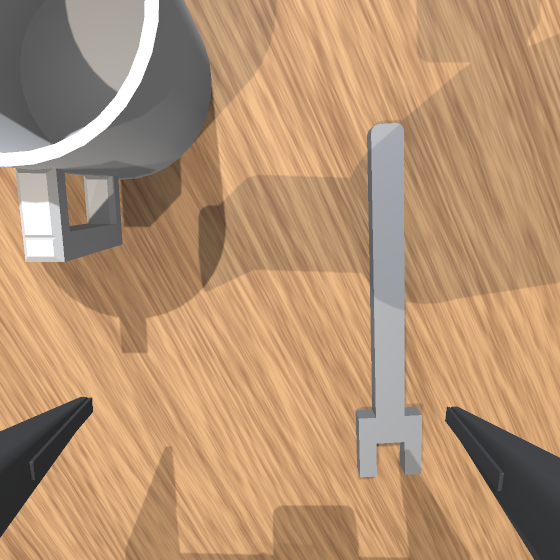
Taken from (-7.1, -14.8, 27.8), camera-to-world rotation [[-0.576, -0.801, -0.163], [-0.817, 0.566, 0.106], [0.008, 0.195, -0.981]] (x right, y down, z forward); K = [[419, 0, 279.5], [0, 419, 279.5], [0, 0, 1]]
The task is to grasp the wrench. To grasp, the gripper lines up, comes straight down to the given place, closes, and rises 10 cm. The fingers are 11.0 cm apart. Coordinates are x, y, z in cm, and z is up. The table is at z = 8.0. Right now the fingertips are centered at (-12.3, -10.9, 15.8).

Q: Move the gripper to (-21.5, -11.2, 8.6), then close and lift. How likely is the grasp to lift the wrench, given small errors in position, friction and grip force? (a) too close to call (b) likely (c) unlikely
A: a

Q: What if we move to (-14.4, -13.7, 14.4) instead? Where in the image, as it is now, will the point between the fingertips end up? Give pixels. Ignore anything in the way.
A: (372, 390)

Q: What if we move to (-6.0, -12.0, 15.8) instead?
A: (173, 223)

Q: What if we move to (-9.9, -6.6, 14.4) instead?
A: (129, 405)

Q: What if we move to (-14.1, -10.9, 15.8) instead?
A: (303, 451)

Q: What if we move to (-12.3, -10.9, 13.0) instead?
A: (271, 372)

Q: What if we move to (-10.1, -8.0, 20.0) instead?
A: (95, 505)

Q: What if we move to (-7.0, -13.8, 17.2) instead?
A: (240, 218)
